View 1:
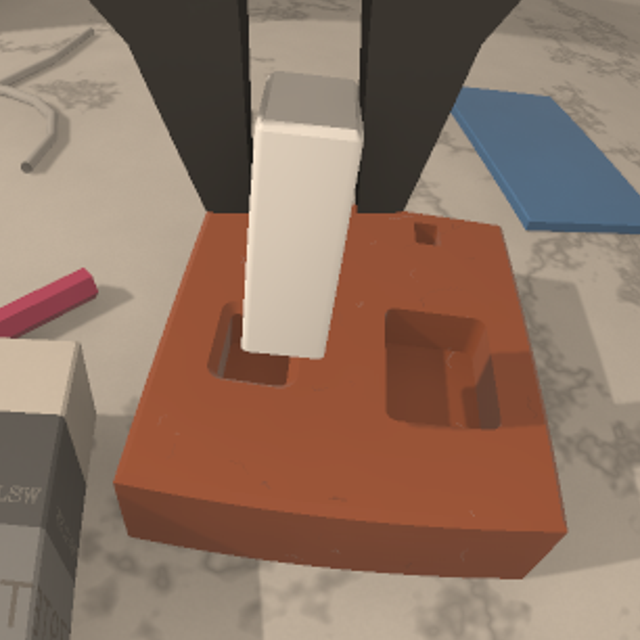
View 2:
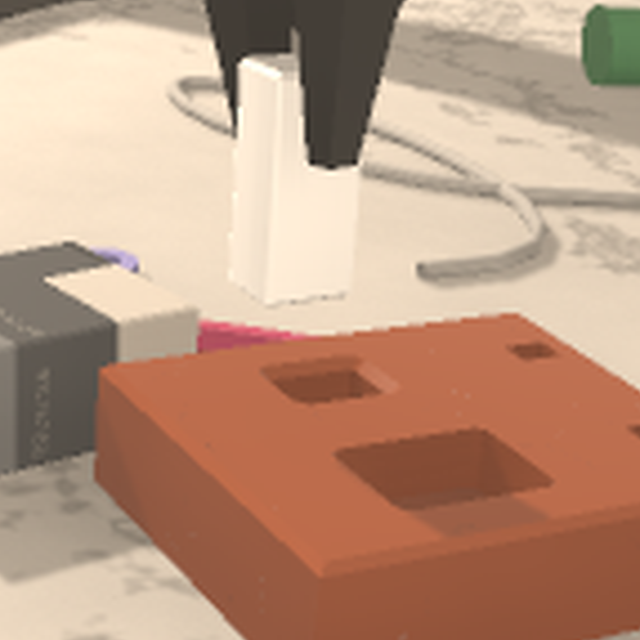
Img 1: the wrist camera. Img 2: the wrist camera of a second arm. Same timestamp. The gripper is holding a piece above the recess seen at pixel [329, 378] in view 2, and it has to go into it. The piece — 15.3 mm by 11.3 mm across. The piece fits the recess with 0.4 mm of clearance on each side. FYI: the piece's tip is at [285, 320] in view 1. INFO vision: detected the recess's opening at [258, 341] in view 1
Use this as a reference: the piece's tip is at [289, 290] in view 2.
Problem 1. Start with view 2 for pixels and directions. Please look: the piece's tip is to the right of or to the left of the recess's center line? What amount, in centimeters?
0.73 cm left
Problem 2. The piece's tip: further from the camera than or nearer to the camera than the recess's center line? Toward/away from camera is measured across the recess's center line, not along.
Nearer
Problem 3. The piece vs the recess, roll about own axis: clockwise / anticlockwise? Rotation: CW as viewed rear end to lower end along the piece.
Anticlockwise
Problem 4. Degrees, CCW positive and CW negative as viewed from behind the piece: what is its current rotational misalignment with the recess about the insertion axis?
3°
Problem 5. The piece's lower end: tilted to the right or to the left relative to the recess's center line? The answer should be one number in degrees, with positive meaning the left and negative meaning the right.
0
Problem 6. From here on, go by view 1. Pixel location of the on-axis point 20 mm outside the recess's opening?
[265, 254]
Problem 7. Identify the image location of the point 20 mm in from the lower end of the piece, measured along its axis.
[299, 206]
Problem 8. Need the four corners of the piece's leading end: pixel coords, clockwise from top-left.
[257, 285], [319, 292], [317, 358], [247, 351]
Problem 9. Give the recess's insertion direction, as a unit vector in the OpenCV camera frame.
[-0.10, 0.77, 0.63]
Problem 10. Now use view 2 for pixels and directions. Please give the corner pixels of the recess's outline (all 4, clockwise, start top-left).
[267, 370], [353, 358], [392, 387], [304, 400]
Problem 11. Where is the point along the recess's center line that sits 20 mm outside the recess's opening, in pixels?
[340, 258]
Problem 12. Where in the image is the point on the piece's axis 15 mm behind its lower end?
[296, 194]
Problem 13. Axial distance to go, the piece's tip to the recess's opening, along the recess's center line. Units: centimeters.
1.77 cm
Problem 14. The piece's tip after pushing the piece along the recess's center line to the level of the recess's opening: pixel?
[280, 399]
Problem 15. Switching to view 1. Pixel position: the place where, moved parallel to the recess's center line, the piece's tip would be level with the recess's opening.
[276, 395]
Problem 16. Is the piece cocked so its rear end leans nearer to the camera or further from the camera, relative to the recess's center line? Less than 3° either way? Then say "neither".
neither
